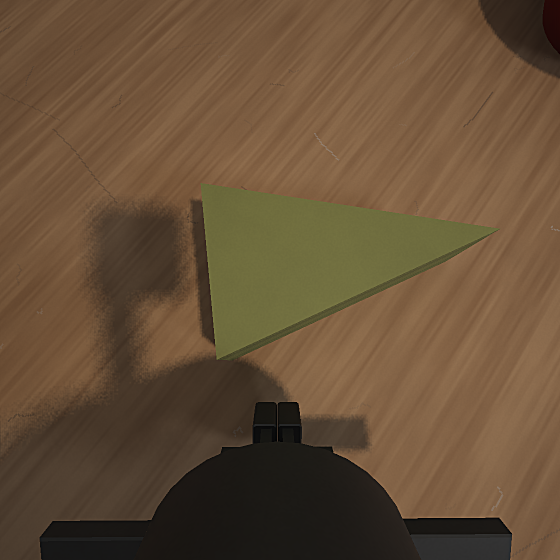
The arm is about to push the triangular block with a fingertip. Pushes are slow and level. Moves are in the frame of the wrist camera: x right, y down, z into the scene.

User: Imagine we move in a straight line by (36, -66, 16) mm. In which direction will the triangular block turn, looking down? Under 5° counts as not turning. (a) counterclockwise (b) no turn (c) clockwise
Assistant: a

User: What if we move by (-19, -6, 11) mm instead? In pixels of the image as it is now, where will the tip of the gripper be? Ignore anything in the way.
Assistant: (233, 406)
